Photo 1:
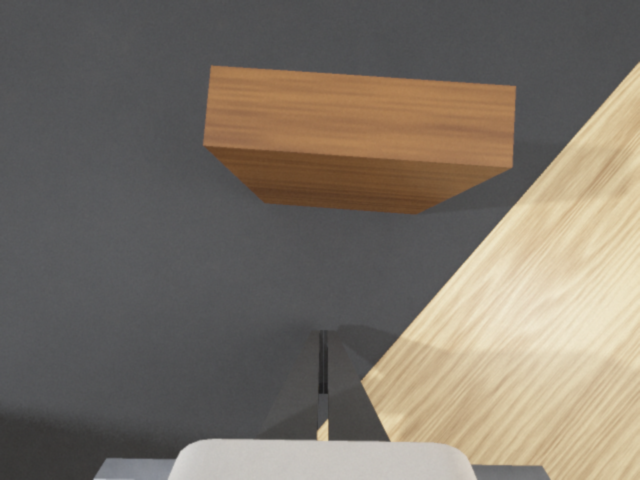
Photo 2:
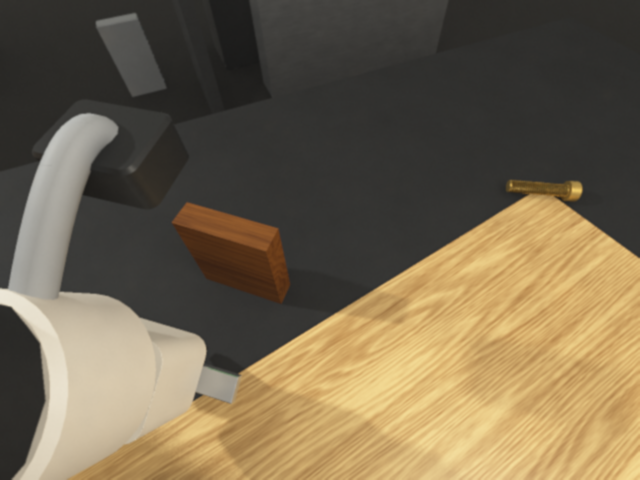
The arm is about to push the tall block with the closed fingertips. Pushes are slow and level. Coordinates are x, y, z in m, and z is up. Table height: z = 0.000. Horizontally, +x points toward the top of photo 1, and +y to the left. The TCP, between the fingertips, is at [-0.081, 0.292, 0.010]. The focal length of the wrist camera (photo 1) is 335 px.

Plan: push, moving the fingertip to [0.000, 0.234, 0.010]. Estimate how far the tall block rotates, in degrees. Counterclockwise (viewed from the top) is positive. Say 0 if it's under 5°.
25

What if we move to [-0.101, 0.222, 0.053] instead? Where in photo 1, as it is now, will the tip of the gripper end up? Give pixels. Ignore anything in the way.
[568, 439]

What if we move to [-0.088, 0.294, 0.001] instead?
[319, 345]
